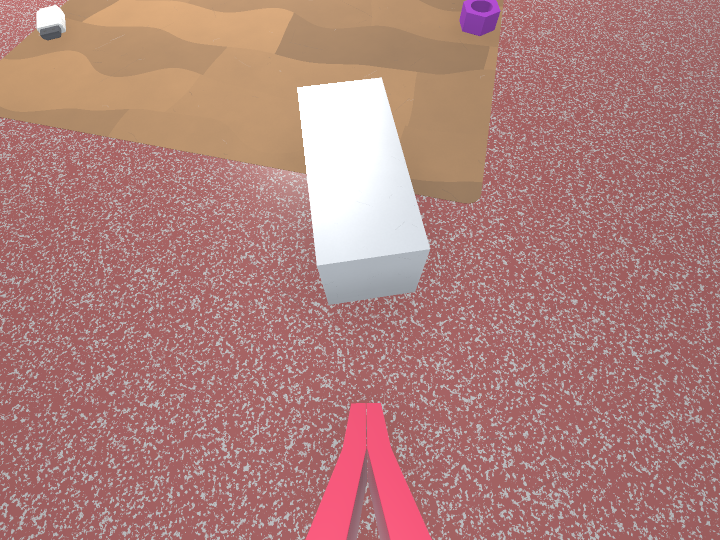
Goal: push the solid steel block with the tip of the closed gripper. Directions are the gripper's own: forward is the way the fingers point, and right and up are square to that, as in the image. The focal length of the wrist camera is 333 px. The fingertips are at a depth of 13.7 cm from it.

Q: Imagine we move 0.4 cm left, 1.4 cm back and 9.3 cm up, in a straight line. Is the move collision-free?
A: Yes
